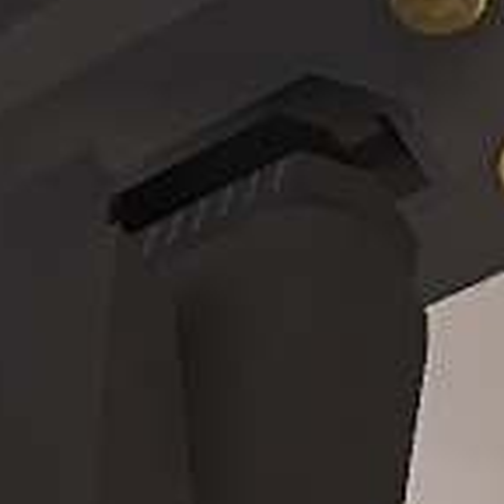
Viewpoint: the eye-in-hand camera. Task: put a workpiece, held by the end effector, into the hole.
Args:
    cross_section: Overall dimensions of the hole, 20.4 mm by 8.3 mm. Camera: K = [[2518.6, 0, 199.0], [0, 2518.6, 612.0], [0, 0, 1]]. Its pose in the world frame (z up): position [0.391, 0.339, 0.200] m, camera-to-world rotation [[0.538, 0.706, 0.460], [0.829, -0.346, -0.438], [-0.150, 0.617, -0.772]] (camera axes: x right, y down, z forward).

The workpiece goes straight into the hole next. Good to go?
Yes. It's lined up and straight, so slide it straight in.
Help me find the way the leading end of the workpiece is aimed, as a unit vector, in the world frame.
[0.00, 0.00, -1.00]
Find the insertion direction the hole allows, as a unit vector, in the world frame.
[0.00, 0.00, -1.00]
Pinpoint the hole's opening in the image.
(247, 201)
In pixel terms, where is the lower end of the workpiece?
(232, 256)
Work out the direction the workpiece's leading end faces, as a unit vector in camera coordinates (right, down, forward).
[0.15, -0.62, 0.77]
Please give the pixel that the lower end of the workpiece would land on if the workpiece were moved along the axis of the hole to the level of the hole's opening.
(247, 201)
